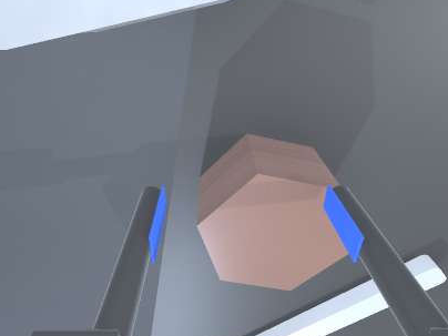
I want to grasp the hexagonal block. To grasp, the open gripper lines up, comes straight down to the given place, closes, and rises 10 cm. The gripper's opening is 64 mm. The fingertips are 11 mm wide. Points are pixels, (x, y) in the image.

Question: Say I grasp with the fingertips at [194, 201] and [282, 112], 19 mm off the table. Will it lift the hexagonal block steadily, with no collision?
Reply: No
